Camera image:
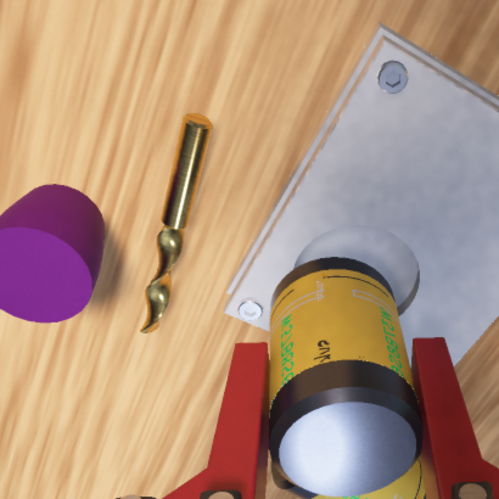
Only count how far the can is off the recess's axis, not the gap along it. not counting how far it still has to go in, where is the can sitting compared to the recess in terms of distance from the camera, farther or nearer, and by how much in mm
nearer, 1 mm
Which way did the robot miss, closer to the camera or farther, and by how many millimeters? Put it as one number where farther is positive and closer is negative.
-1 mm
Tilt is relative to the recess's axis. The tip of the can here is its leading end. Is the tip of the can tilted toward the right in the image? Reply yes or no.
no
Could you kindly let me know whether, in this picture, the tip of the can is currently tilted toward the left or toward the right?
The tip is tilted toward the left.
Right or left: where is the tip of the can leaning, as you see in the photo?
left
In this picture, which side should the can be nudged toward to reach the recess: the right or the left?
It should be nudged toward the right.
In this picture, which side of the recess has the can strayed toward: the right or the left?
It has strayed toward the left.
